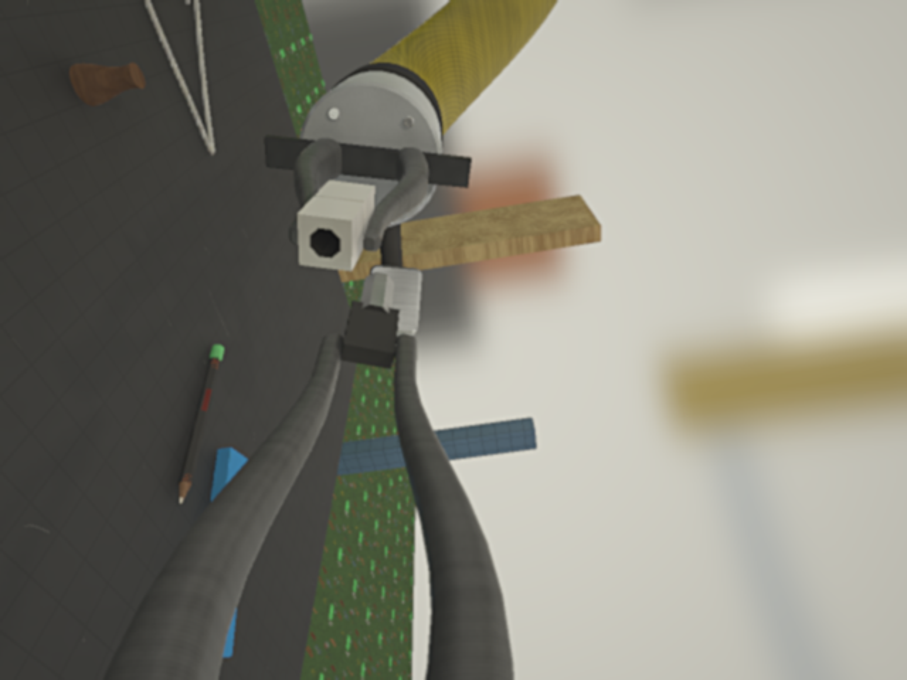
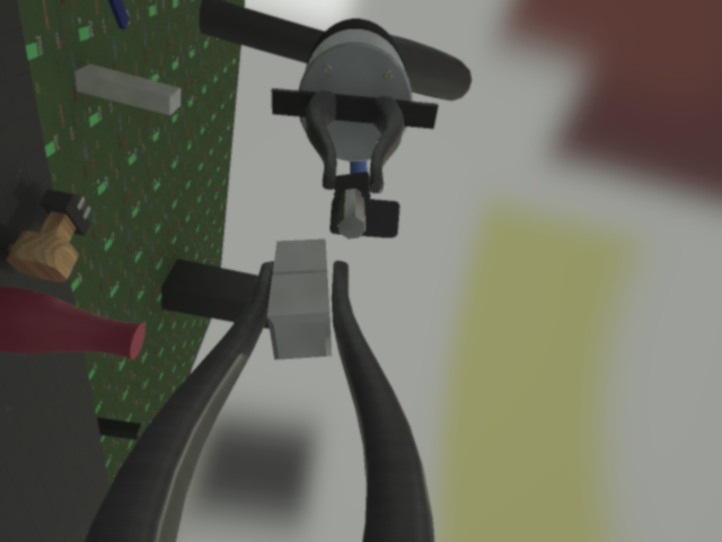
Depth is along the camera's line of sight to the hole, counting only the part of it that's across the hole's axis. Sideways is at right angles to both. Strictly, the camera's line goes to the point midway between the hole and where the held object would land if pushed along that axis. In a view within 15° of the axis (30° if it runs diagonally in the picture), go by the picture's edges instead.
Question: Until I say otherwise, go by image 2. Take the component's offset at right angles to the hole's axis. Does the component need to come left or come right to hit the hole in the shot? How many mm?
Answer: Left, 17.0 mm
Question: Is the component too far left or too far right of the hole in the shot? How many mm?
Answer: Right, 17.0 mm
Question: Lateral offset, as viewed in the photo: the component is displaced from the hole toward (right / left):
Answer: Right
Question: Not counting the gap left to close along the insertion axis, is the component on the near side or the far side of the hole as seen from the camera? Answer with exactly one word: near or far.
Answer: near
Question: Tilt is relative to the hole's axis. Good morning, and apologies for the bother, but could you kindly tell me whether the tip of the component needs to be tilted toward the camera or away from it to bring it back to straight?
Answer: Toward
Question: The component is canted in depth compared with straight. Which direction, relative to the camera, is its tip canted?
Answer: Away from the camera
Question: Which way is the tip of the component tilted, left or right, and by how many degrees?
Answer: Left, 5 degrees
